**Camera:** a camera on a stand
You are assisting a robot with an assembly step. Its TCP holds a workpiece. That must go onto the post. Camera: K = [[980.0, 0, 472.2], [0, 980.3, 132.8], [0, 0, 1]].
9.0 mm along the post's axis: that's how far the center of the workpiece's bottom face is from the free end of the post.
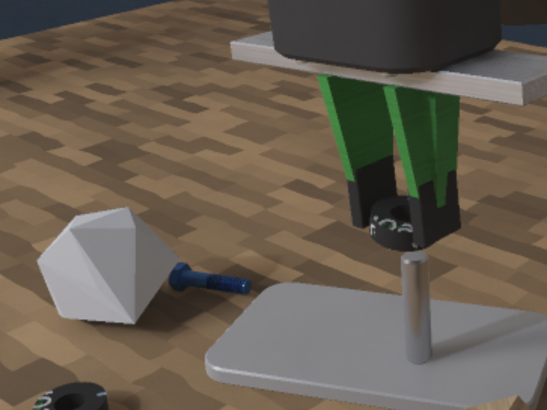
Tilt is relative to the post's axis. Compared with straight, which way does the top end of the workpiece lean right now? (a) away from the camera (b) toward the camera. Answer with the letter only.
b

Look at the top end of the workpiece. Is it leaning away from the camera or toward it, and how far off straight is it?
Toward the camera, 6 degrees

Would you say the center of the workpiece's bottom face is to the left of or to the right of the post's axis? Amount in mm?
left, 2.8 mm

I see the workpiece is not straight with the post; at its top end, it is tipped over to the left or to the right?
It is tipped to the right.

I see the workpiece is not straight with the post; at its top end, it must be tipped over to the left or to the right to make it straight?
It must be tipped to the left.

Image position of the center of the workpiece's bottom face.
(403, 233)

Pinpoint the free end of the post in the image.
(414, 255)

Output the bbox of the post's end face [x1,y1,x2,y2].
[403, 250, 425, 260]

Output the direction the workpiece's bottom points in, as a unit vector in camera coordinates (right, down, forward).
[-0.11, 0.89, 0.44]

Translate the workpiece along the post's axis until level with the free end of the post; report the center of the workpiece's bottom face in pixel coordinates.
(405, 260)
